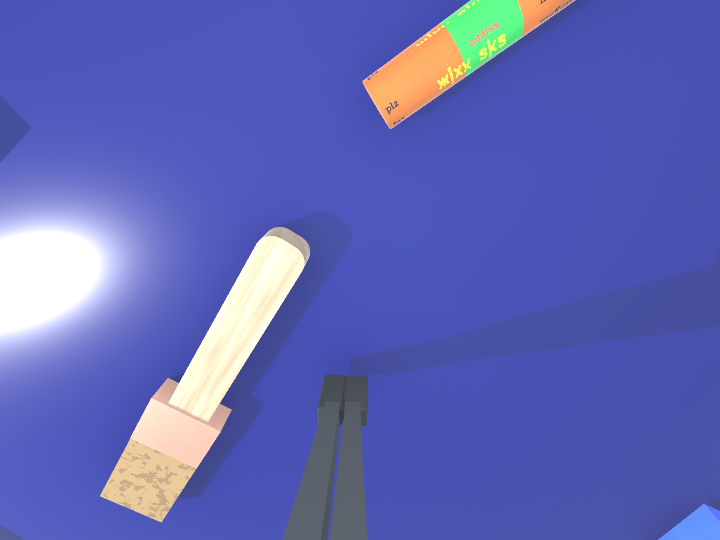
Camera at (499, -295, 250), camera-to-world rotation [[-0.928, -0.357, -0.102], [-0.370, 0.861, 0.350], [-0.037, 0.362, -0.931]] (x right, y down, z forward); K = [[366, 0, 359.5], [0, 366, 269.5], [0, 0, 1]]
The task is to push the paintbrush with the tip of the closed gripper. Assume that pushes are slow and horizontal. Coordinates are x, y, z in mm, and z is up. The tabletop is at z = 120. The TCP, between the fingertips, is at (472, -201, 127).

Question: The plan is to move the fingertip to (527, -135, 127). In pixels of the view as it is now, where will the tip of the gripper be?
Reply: (183, 452)

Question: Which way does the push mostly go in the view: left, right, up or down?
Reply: left

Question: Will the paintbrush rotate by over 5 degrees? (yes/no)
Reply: yes

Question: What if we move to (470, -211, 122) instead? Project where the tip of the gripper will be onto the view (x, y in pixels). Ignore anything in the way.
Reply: (360, 357)
